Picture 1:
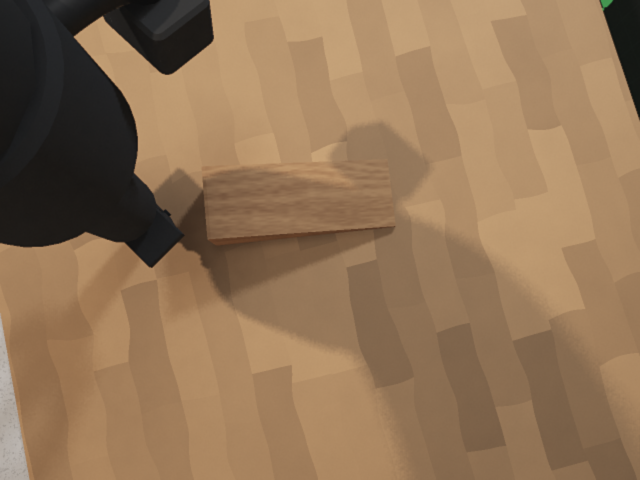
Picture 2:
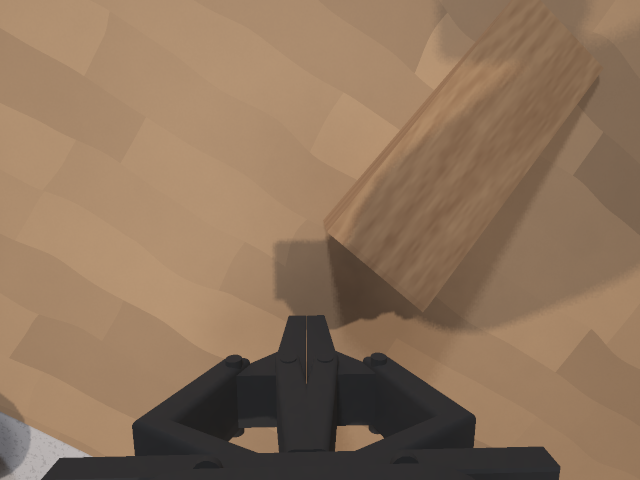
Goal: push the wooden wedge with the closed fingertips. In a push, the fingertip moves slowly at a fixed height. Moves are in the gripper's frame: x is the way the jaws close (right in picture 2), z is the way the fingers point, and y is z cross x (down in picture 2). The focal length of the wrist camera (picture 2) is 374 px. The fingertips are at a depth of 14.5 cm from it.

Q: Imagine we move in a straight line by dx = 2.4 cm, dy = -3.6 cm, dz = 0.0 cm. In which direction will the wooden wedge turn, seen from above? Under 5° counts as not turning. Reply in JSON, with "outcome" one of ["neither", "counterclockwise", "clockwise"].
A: {"outcome": "neither"}

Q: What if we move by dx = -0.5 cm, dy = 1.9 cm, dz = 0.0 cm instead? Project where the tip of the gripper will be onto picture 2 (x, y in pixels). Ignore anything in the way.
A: [293, 379]

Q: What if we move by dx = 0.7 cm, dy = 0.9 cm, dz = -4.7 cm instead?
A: [334, 441]
